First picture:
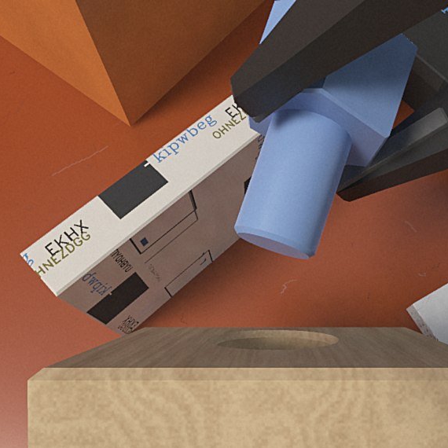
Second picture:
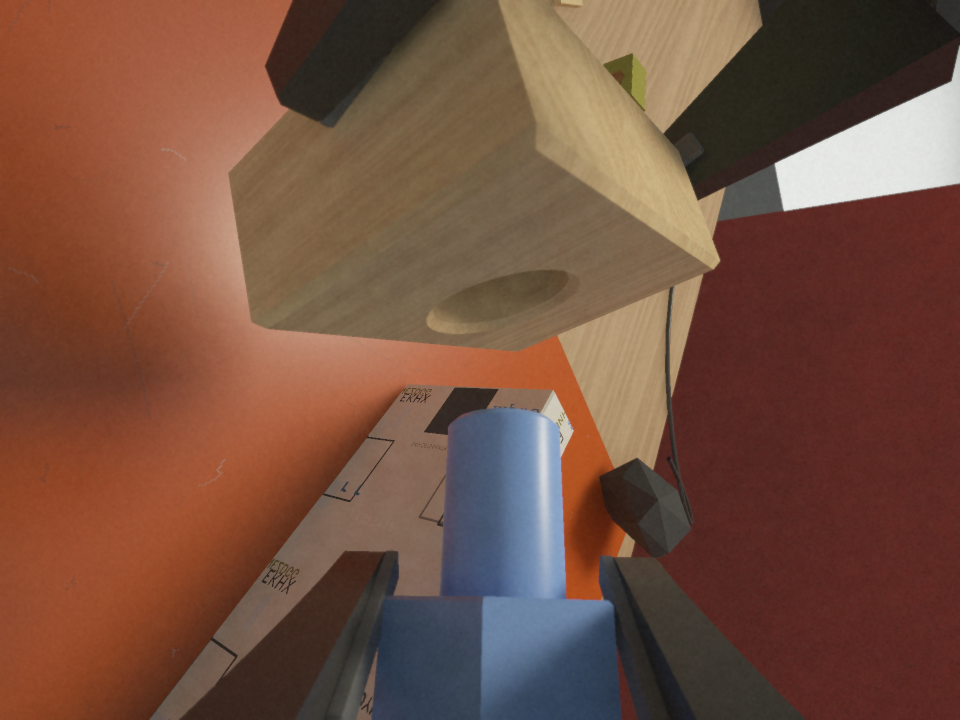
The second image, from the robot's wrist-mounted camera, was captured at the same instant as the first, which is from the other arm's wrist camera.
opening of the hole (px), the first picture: x=273, y=338
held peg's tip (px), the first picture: x=273, y=246
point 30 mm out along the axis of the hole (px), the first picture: x=273, y=175
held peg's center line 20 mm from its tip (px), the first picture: x=304, y=152
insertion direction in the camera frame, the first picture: [0.00, 1.00, 0.02]
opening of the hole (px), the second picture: x=503, y=305
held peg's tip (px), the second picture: x=503, y=424
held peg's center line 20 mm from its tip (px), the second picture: x=502, y=565
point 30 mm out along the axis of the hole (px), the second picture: x=556, y=501
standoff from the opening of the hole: 17 mm
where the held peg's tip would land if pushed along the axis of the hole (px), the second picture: x=476, y=318
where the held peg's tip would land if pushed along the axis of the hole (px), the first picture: x=273, y=334

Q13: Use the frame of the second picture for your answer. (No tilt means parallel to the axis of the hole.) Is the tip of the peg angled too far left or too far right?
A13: Too far right

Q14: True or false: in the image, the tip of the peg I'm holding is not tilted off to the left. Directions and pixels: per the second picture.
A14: True

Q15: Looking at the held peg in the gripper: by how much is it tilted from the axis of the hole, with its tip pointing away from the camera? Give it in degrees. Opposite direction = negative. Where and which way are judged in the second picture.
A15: 13

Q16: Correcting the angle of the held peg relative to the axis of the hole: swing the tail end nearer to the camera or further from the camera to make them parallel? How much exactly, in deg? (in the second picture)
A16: 13 degrees further

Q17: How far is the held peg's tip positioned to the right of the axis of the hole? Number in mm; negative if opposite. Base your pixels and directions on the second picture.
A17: -5

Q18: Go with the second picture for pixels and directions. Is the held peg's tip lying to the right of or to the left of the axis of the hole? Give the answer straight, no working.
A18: left

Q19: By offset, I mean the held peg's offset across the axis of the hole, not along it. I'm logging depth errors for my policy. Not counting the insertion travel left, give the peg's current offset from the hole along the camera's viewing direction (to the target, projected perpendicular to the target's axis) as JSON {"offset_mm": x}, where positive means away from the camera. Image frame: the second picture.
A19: {"offset_mm": 3}

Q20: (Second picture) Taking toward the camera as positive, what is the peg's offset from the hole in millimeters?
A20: -3 mm
